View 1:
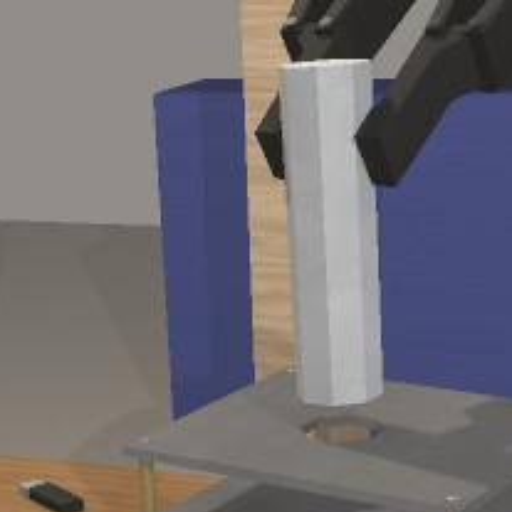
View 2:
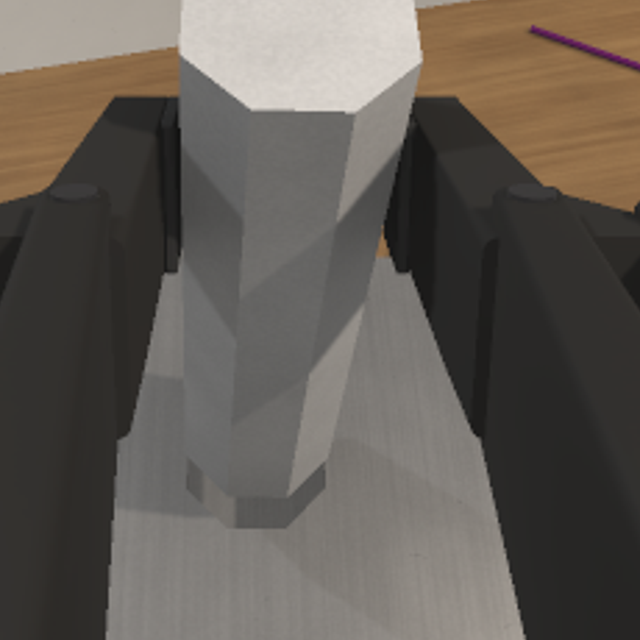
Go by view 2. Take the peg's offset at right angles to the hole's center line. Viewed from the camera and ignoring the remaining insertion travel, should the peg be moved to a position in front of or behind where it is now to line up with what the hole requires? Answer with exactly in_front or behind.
in_front

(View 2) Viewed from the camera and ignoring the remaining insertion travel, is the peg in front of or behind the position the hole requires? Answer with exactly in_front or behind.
behind

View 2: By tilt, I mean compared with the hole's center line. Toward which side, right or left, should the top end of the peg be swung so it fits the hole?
left

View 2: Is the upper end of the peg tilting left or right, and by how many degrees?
Right, 2 degrees

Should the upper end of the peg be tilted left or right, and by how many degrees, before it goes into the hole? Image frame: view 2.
Left, 2 degrees
